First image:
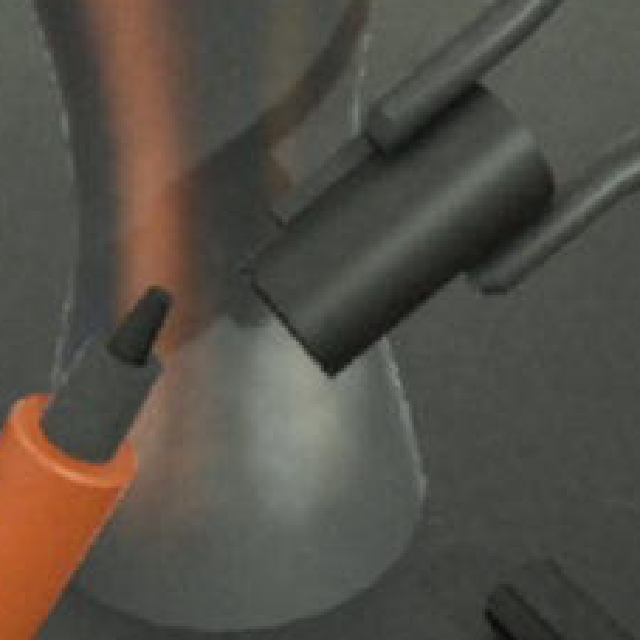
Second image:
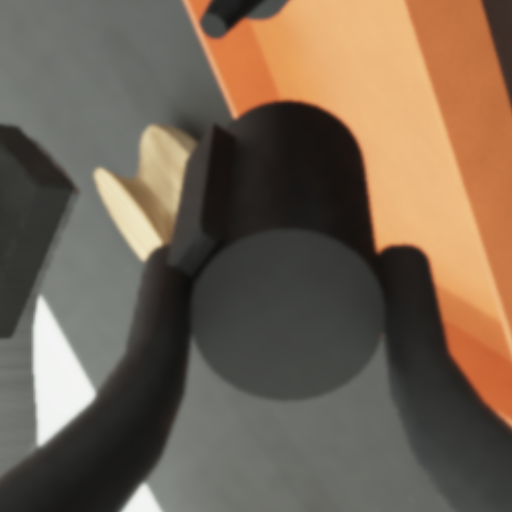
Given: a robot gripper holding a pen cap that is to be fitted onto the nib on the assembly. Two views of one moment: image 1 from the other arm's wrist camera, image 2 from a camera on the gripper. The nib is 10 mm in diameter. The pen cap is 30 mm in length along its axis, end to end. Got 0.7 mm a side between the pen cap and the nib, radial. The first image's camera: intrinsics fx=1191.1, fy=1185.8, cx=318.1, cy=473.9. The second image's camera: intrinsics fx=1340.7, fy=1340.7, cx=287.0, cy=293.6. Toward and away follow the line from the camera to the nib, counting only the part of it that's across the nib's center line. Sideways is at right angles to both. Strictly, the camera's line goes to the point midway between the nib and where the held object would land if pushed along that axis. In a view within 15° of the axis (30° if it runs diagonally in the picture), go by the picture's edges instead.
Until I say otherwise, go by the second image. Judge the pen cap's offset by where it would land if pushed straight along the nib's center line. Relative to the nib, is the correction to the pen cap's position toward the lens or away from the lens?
Toward the lens
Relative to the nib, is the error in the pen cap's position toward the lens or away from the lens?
Away from the lens
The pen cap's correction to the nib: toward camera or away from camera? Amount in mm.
Toward camera, 2.5 mm.
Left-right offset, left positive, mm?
-14.3 mm
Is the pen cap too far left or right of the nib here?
right
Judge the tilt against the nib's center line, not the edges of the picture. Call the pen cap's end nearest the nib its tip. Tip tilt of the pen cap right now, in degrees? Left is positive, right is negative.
+10°
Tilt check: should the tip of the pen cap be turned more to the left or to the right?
right
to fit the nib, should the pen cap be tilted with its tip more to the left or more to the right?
right
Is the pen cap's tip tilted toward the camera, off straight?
No.
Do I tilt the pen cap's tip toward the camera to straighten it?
Yes.
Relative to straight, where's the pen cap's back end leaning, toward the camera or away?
It's leaning toward the camera.
